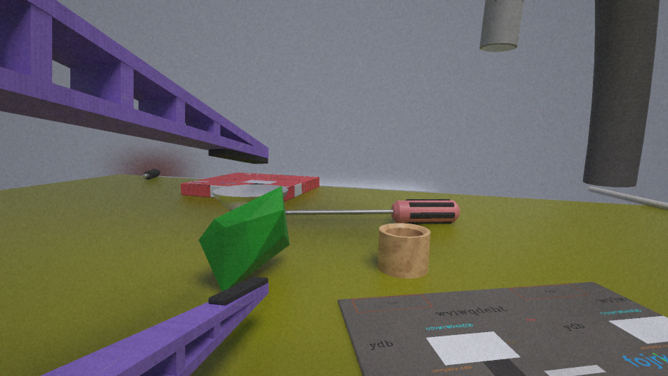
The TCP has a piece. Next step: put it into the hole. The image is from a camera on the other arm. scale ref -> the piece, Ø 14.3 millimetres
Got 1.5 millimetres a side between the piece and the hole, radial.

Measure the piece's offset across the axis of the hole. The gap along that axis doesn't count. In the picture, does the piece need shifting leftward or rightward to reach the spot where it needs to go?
It needs shifting leftward.
